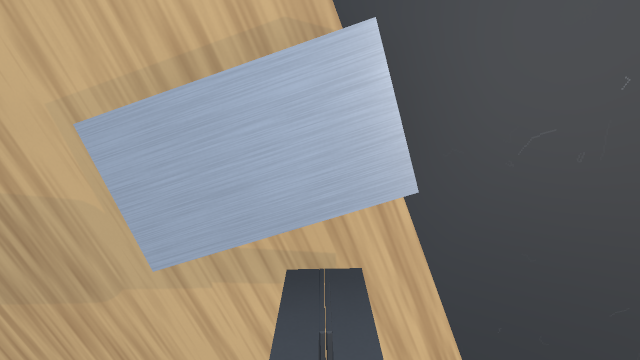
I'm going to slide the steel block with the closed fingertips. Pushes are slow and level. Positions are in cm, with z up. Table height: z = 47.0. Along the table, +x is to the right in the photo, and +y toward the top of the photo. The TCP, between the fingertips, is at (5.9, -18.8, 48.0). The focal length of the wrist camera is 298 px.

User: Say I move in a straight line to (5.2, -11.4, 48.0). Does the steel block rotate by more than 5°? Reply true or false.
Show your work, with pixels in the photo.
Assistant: The push goes from (324, 283) to (305, 82).
In the photo, it goes mostly up.
The center of mass is at (260, 151).
The push's line passes right of the center of mass.
Pushing up, right of the center of mass, turns it counterclockwise.
Answer: true
